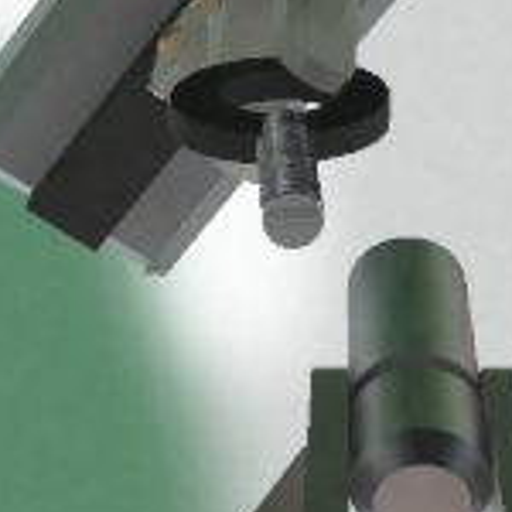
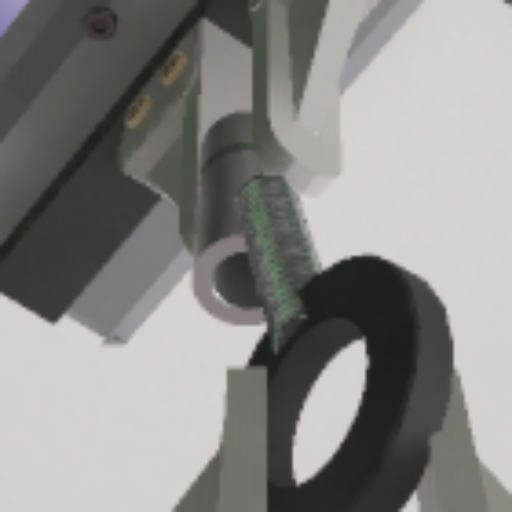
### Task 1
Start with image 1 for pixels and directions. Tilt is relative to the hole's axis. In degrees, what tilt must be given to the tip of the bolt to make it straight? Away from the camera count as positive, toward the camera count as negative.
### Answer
+8.0°
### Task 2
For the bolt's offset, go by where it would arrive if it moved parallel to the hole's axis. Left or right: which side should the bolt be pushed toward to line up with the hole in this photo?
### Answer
right
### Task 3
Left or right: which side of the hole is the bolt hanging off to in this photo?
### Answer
left
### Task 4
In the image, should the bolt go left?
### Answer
No
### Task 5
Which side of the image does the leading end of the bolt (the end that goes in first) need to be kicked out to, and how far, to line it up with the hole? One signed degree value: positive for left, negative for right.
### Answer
4.8°
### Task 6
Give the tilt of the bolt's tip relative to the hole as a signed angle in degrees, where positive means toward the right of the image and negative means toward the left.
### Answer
+4.8°
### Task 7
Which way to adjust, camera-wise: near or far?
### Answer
Far.
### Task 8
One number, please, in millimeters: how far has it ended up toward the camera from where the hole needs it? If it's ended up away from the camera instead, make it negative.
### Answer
+5 mm
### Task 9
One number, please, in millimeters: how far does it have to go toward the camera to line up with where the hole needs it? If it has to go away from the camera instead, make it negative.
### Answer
-5 mm
